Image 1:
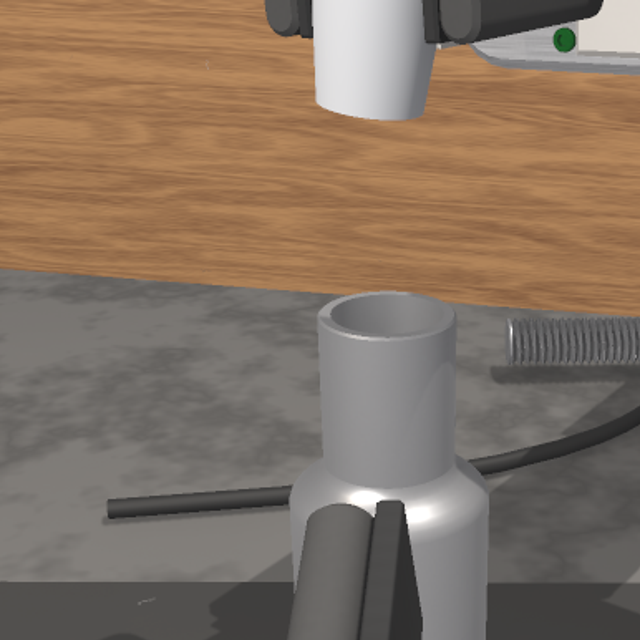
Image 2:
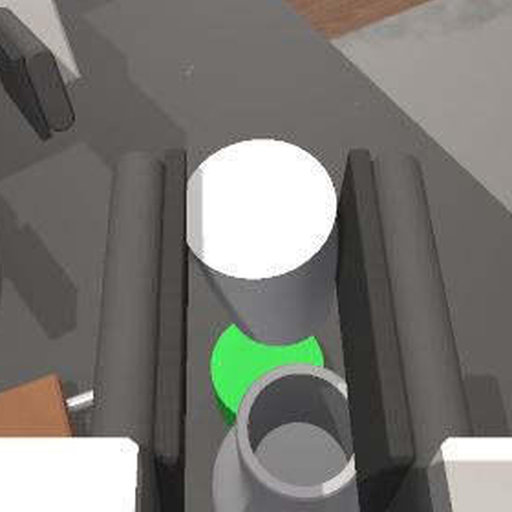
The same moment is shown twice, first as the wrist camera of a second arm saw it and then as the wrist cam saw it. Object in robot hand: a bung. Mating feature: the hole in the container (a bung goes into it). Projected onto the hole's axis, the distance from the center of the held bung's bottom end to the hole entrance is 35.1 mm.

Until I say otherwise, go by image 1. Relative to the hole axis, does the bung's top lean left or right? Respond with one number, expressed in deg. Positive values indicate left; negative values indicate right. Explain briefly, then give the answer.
Bottom at (370, 106)
10 mm back along its center line: (375, 36)
If it were straight, that would be at (368, 35)
The difference has a component of 6.8 px right
At about 7.11 px/mm, that's 6.8 / 7.11 = 1.0 mm
Its top leans asin(1.0 / 10) = 6° that way, so its bottom points left
Answer: -6
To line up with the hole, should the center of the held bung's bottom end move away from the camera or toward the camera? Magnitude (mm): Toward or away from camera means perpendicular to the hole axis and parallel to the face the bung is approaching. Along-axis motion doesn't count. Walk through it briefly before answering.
Image 1: bottom at (370, 106), hole at (387, 313)
Image 2: bottom at (278, 293), hole at (302, 427)
Let g be the gap along the axis, d the offset away from image 1's camera, and s the offset to the right in image 1
s ≈ -2.0 mm
In image 1 it looks 30.2 mm out along the axis: 0.94 g + 0.35 d = 30.2
In image 2 it looks 17.6 mm out along the axis: 0.31 g - 0.68 d - 0.66 s = 17.6
Solving: g = 35.1 mm, d = -7.9 mm
Answer: 7.9 mm away
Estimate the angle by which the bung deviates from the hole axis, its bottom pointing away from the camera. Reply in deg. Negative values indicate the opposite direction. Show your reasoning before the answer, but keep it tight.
Bottom at (370, 106)
10 mm back along its center line: (375, 36)
If it were straight, that would be at (368, 35)
The difference has a component of 0.4 px toward the camera
At about 0.96 px/mm, that's 0.4 / 0.96 = 0.4 mm
Its top leans asin(0.4 / 10) = 2° that way, so its bottom points away from the camera
Answer: +2
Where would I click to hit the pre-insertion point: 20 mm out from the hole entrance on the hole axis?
(385, 194)
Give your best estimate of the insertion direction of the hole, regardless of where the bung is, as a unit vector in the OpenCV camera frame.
[-0.04, 0.91, 0.41]
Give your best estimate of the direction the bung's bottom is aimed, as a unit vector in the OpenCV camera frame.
[-0.14, 0.89, 0.43]
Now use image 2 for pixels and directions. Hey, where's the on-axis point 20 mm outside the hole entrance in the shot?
(303, 383)
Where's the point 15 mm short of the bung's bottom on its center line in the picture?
(266, 245)
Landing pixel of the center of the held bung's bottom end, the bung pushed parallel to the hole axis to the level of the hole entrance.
(280, 383)
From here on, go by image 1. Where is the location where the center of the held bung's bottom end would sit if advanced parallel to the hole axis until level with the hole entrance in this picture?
(375, 330)
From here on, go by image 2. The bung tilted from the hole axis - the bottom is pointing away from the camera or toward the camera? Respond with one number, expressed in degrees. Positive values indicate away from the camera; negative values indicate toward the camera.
+2
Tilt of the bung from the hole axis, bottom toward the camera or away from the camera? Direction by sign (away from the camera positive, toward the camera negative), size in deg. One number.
+2
